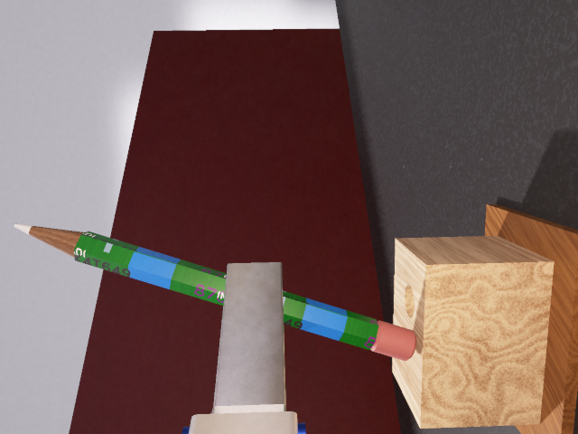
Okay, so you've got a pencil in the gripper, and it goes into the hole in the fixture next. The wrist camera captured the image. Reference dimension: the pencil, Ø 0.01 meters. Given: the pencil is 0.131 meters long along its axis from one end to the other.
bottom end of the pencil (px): (411, 346)
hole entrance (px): (409, 301)
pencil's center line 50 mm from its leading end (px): (263, 301)
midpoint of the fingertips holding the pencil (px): (257, 293)
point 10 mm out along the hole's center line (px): (379, 301)
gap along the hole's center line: 1.4 mm
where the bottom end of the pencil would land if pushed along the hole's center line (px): (415, 346)

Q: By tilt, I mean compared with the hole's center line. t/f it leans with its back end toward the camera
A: true

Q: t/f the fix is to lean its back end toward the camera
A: false

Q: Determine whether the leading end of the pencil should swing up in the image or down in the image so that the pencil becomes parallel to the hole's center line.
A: up

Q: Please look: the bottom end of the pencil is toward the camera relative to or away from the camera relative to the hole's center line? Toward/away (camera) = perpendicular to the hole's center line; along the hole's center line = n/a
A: toward
